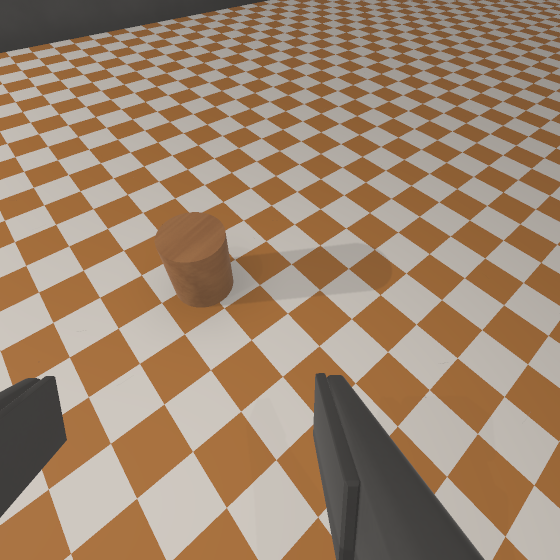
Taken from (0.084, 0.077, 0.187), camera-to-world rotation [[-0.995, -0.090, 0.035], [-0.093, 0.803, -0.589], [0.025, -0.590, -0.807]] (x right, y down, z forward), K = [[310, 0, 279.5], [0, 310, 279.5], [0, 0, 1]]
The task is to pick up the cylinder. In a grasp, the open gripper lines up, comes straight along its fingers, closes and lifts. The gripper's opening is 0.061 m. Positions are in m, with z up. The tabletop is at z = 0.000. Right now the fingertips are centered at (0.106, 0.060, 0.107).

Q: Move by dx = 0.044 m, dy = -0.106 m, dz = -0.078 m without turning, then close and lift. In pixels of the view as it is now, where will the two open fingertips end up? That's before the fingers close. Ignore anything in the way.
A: (143, 261) and (237, 261)

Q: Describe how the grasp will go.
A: It's held firmly, and lifts cleanly.

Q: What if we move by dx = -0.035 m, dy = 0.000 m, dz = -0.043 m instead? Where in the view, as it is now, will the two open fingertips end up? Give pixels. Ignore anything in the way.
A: (225, 450) and (397, 446)

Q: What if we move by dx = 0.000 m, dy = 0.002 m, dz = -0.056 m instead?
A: (138, 450) and (297, 447)
